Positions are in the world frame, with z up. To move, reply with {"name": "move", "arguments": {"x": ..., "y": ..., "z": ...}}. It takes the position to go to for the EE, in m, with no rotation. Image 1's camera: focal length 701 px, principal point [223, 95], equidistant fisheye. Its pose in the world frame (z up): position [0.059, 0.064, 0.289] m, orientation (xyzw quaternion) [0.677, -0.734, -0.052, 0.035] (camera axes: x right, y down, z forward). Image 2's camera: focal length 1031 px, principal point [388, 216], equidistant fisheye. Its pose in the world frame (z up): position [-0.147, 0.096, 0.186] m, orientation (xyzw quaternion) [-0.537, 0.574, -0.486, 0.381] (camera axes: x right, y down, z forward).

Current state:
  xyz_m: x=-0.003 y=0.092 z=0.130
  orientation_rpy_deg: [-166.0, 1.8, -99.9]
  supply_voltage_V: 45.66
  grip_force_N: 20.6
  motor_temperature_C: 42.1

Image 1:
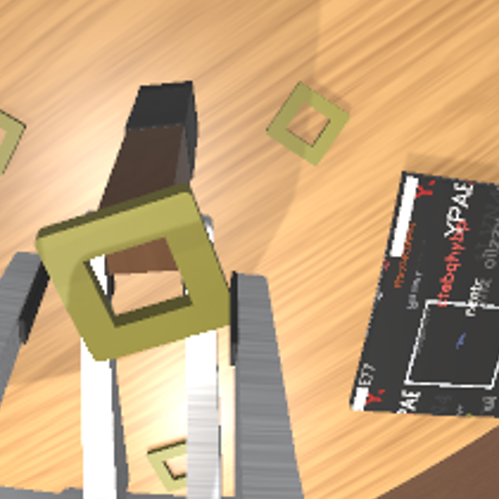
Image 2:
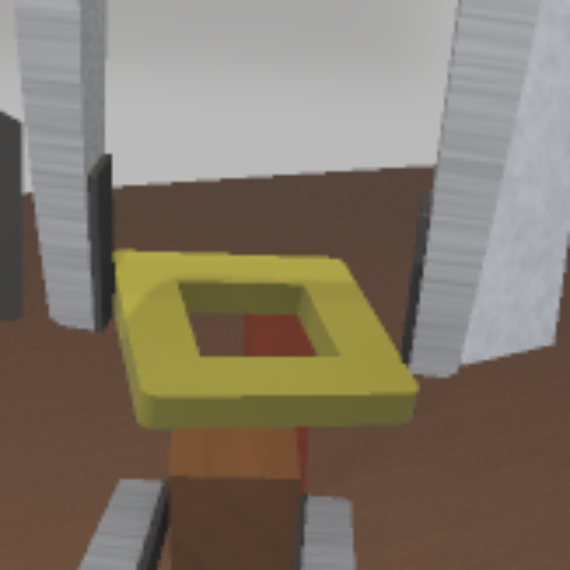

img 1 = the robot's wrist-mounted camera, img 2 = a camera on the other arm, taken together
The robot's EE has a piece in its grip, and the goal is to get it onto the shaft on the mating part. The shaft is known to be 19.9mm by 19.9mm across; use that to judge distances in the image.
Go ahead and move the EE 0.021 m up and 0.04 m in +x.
{"name": "move", "arguments": {"x": 0.037, "y": 0.092, "z": 0.151}}
